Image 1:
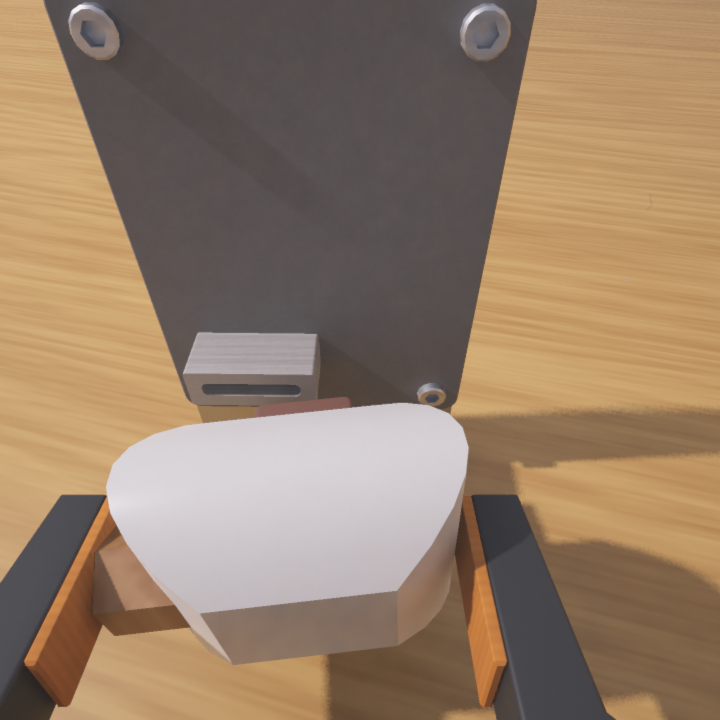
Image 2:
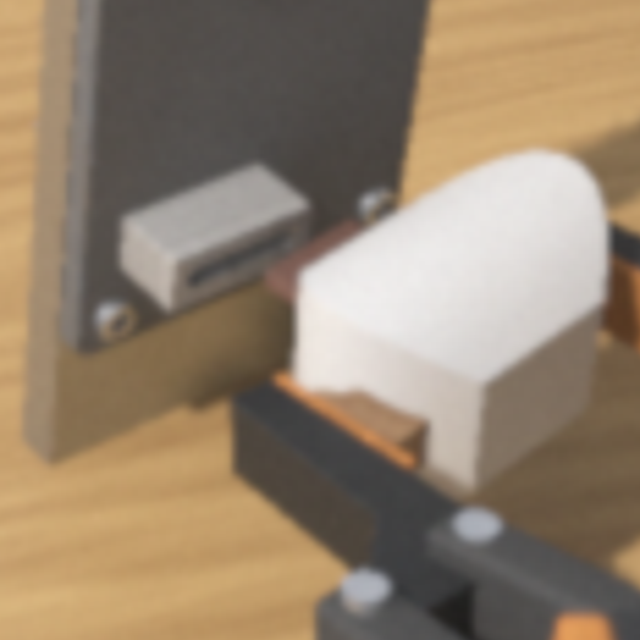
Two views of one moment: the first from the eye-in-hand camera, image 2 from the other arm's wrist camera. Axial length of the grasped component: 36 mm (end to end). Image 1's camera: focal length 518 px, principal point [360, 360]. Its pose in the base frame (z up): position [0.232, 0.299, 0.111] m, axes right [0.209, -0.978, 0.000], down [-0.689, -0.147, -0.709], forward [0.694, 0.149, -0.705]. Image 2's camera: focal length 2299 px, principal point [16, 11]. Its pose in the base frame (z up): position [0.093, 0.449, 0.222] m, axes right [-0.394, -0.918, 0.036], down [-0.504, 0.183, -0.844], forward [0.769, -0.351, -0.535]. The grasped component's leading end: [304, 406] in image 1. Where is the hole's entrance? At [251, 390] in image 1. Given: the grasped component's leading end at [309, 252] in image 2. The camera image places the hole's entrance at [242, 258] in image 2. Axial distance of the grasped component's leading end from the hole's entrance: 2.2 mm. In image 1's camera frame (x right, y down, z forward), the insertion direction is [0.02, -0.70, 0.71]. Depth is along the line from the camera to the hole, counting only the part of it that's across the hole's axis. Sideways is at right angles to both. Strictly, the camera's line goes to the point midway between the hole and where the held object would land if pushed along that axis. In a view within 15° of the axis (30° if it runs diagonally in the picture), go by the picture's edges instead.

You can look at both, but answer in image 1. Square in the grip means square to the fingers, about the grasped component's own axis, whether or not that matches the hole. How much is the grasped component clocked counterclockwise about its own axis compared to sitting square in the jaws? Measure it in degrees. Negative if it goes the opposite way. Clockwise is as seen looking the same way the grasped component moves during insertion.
+3
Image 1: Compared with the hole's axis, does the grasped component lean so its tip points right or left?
Left
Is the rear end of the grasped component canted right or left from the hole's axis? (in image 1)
Right
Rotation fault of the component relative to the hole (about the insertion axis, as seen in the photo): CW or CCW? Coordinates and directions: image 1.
CCW
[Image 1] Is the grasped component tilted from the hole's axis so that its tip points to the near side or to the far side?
Far side
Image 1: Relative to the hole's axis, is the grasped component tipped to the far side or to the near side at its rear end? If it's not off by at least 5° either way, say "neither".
neither
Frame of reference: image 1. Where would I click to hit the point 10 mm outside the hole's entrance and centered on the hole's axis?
[240, 437]
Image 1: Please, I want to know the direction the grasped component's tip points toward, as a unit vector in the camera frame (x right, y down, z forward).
[-0.09, -0.67, 0.73]
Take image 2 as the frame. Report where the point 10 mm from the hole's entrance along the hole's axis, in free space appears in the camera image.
[294, 302]
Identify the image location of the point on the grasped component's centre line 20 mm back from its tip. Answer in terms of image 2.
[431, 329]
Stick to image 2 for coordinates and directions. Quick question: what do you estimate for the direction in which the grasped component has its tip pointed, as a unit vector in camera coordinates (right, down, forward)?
[-0.65, -0.39, 0.65]
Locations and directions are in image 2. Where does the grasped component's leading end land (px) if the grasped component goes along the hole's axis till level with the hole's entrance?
[297, 243]
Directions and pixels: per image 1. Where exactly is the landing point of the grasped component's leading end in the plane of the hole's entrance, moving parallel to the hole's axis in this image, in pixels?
[305, 396]
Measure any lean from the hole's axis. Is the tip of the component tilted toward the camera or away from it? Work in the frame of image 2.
toward
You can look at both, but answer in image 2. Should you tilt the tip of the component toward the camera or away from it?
away
